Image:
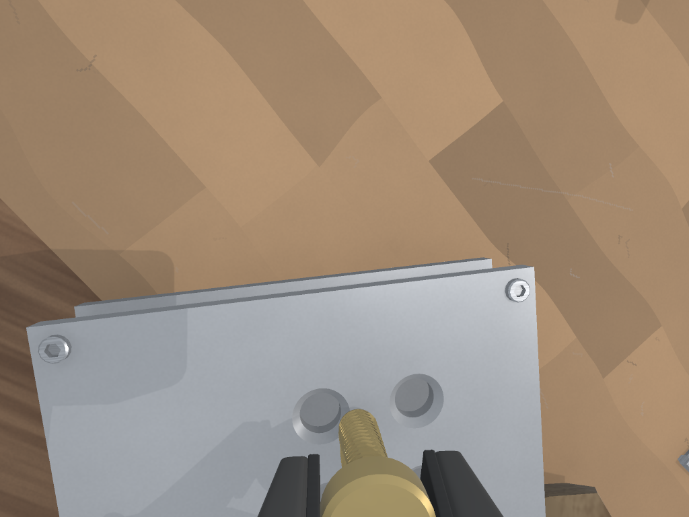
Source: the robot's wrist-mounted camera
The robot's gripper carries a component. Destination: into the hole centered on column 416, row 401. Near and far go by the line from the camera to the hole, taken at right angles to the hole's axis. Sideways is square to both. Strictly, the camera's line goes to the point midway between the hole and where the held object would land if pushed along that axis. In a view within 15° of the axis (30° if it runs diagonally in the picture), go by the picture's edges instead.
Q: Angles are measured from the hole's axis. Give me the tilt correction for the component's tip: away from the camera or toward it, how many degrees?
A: Toward the camera, 5°
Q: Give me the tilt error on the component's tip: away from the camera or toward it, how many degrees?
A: Away from the camera, 5°
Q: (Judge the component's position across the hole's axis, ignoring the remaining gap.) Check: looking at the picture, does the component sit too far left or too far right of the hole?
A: Too far left
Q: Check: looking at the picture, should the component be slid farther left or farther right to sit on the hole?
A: Farther right
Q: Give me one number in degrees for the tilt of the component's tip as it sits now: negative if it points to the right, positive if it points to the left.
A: -3°
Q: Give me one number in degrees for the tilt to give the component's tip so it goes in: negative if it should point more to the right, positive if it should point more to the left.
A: +3°
